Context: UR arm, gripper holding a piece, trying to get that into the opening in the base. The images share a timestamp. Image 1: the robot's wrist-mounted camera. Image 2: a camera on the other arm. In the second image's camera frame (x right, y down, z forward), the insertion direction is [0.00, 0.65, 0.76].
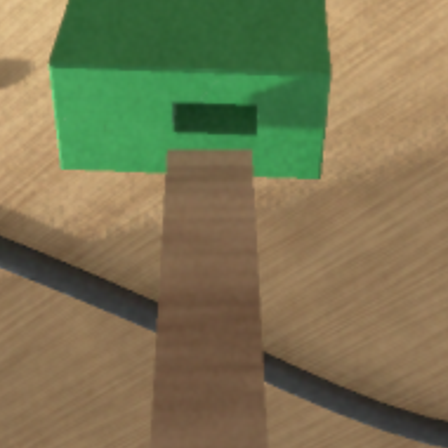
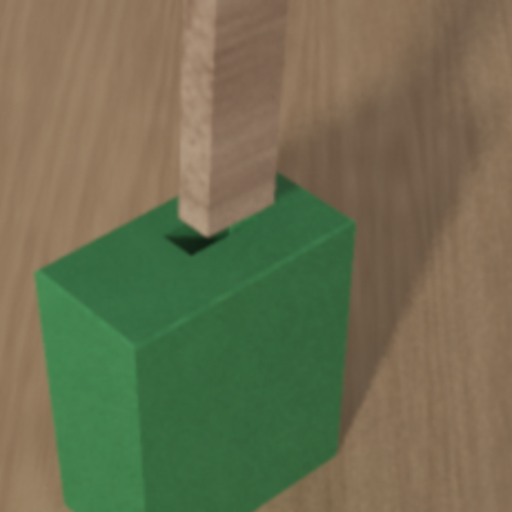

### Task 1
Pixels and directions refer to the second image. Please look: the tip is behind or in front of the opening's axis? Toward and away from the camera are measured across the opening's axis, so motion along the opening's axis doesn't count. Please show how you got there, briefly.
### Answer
The second image: tip at [226, 210], opening at [210, 227]
The first image: tip at [209, 163], opening at [215, 119]
Let g be the gap along the axis, d the offset away from the second image's camera, and s the offset to the right in the second image
s ≈ 2.1 mm
In the second image it looks 2.2 mm out along the axis: 0.8 g + 0.6 d = 2.2
In the first image it looks 6.2 mm out along the axis: 0.7 g - 0.56 d + 0.45 s = 6.2
Solving: g = 5.1 mm, d = -3.1 mm
So: in front

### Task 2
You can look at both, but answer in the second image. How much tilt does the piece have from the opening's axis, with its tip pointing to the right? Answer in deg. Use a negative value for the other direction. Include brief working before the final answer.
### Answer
Tip at [226, 210]
20 mm back along its center line: [233, 72]
If it were straight, that would be at [226, 75]
The difference has a component of 6.7 px to the right
At about 8.18 px/mm, that's 6.7 / 8.18 = 0.8 mm
Its tail end leans asin(0.8 / 20) = 2° that way, so its tip points to the left
So: -2

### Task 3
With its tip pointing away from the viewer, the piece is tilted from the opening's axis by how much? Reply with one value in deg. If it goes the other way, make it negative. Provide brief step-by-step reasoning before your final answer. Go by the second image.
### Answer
Tip at [226, 210]
20 mm back along its center line: [233, 72]
If it were straight, that would be at [226, 75]
The difference has a component of 3.5 px away from the viewer
At about 4.48 px/mm, that's 3.5 / 4.48 = 0.8 mm
Its tail end leans asin(0.8 / 20) = 2° that way, so its tip points toward the viewer
So: -2

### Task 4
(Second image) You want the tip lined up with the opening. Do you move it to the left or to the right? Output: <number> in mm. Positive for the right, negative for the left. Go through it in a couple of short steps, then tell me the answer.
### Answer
Tip at [226, 210], opening at [210, 227]
Gap along the axis ≈ 5.1 mm
Pushed straight in, it lands at [226, 241]
Its miss has a component of 15.7 px to the right
Scale that way ≈ 7.35 px/mm
Offset = 15.7 / 7.35 = 2.1 mm
So: -2.1
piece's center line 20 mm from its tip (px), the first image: [209, 287]
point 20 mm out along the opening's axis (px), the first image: [206, 232]
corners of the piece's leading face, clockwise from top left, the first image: [167, 150], [252, 149], [251, 177], [168, 178]
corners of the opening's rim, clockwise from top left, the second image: [162, 236], [229, 199], [258, 219], [191, 256]
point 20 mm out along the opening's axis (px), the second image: [209, 98]
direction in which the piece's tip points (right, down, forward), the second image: [-0.04, 0.68, 0.73]
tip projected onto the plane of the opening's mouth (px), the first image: [211, 137]
